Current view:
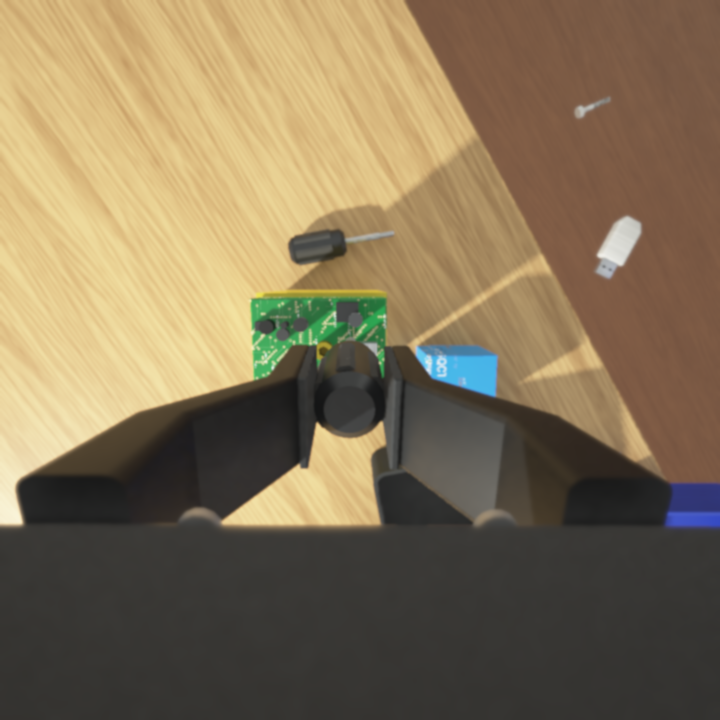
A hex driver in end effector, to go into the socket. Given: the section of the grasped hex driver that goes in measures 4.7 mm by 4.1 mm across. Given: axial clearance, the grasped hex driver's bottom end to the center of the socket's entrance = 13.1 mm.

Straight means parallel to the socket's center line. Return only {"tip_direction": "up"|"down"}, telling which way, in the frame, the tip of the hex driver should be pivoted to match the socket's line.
{"tip_direction": "down"}
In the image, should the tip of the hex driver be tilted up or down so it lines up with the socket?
down
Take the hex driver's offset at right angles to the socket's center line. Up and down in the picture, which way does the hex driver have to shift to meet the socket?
Down
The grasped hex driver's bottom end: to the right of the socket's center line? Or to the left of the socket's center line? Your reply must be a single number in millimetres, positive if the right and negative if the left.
12.5
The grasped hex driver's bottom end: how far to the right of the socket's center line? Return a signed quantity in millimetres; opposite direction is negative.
12.5
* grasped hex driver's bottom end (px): [350, 341]
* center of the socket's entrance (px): [323, 351]
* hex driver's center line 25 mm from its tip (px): [350, 357]
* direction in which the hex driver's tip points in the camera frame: [-0.02, -0.28, 0.96]
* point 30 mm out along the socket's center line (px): [318, 363]
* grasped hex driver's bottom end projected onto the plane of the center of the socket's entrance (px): [350, 337]
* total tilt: 6 deg
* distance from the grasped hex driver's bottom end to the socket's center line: 14.0 mm
